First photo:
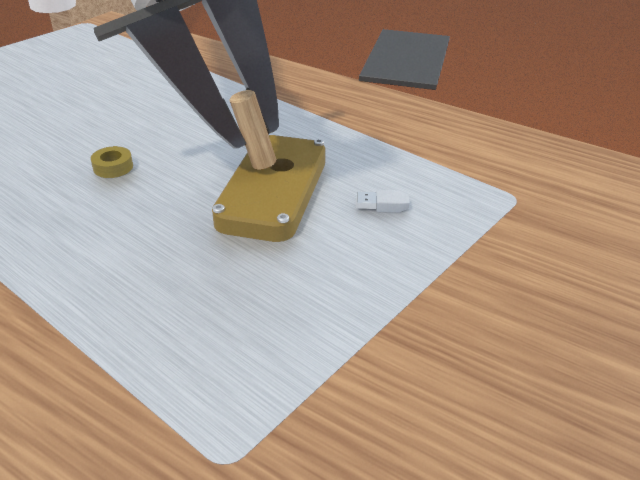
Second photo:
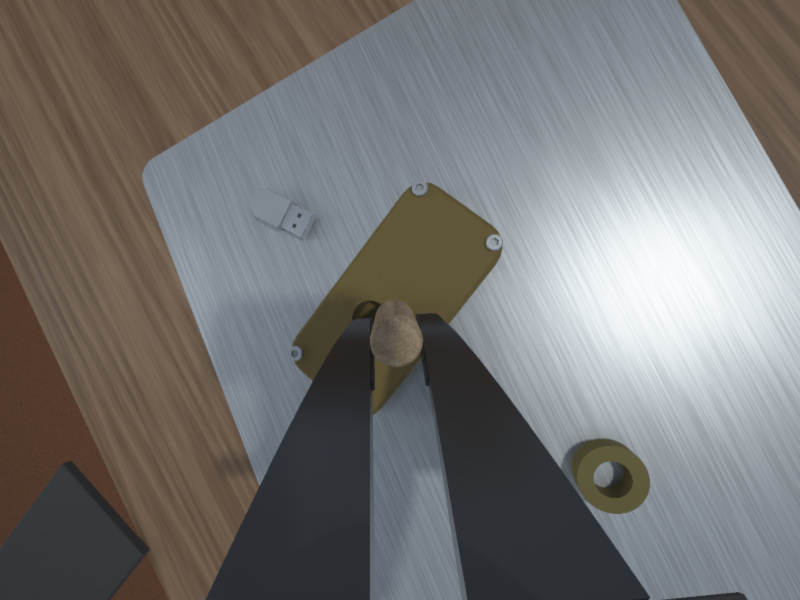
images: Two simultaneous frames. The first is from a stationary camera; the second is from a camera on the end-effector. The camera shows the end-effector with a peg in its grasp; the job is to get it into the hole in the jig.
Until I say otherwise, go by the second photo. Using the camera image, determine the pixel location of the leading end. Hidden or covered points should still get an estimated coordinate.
(394, 318)

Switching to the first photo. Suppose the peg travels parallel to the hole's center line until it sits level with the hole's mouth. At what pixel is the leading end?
(264, 169)

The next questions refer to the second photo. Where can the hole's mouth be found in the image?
(370, 319)

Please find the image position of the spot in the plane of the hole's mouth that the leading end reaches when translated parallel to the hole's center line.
(396, 317)

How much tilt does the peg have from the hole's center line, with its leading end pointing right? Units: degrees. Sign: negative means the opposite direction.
-12

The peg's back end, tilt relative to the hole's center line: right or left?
Right

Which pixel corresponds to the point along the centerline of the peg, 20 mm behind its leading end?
(395, 326)

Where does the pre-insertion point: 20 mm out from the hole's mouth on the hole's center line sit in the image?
(355, 320)

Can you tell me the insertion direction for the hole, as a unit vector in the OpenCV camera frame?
[0.19, 0.03, 0.98]

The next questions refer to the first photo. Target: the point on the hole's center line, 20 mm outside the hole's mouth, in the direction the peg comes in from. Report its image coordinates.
(280, 136)

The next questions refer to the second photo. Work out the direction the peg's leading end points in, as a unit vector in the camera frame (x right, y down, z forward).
[-0.03, -0.10, 0.99]

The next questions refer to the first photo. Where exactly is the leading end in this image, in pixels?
(264, 163)

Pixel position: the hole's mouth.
(281, 164)

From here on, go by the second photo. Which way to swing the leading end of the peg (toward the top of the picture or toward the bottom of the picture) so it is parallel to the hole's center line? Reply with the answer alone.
Down

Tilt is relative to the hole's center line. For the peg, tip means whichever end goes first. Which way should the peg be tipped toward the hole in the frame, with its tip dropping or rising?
dropping

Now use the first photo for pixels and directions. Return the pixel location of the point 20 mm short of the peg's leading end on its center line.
(255, 135)

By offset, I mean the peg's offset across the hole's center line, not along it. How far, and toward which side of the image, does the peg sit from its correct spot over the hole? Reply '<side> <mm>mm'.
left 10.5mm

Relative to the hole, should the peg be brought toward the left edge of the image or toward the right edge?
It should be brought toward the right edge.

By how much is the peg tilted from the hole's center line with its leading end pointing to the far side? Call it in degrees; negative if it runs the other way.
-3

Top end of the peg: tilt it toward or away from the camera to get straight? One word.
toward

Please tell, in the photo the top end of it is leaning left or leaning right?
left
